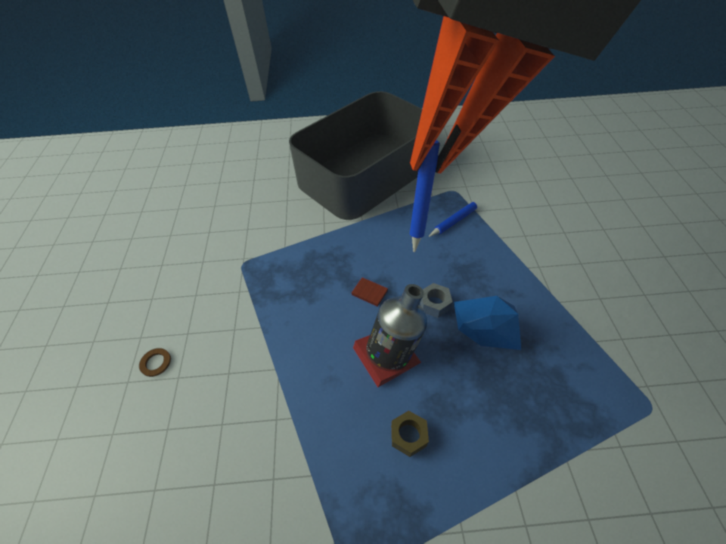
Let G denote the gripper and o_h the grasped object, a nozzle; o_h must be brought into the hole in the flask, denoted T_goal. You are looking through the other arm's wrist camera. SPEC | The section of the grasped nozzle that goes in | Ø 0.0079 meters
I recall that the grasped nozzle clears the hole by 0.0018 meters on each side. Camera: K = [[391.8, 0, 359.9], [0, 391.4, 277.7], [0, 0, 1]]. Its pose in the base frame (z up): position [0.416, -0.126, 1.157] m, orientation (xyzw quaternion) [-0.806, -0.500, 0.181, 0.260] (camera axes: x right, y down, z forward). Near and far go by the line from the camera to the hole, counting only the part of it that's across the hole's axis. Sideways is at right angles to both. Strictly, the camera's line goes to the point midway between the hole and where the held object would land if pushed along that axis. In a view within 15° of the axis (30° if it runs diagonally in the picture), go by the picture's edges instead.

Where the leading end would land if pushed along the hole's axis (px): [401, 285]

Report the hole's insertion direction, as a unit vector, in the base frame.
[0.02, -0.26, -0.97]

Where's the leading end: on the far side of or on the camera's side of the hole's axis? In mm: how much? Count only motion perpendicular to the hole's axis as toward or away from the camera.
0.5 mm to the far side

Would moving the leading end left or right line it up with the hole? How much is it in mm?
12.8 mm right

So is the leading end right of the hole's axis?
No

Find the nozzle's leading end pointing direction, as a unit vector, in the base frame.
[0.23, -0.20, -0.95]
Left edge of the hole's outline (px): [408, 288]
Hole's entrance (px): [414, 291]

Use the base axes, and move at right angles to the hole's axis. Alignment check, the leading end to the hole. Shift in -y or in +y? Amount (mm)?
8.1 mm +y
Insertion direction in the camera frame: [-0.19, 0.69, 0.70]
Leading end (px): [414, 251]

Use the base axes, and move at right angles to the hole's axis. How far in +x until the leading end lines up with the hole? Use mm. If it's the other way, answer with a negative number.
9.7
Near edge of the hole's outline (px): [412, 295]

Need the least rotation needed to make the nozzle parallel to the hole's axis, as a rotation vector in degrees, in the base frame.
[-3, 12, -3]

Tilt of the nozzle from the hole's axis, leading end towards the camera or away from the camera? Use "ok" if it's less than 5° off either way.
Towards

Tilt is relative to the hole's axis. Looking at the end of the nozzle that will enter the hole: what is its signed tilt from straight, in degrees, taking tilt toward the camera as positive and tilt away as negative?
6.2°

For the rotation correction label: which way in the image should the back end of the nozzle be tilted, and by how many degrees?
Right, 10.8°

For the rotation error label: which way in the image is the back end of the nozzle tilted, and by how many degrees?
Left, 10.8°
